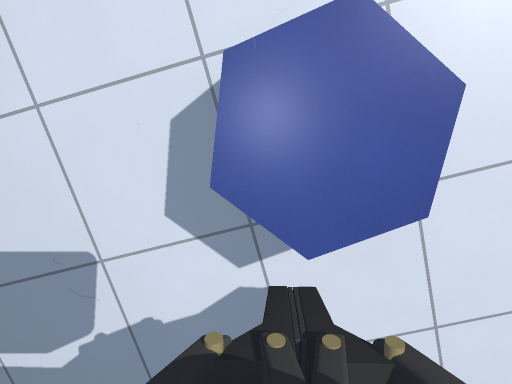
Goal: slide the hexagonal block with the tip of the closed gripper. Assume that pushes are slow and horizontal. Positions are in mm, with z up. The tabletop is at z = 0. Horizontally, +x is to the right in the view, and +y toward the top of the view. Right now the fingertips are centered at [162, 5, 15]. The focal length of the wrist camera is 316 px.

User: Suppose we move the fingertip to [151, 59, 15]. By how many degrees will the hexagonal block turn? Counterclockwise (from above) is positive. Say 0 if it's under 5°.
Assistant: -26

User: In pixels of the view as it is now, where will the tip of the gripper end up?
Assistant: [259, 146]

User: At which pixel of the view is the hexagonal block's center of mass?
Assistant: [321, 134]
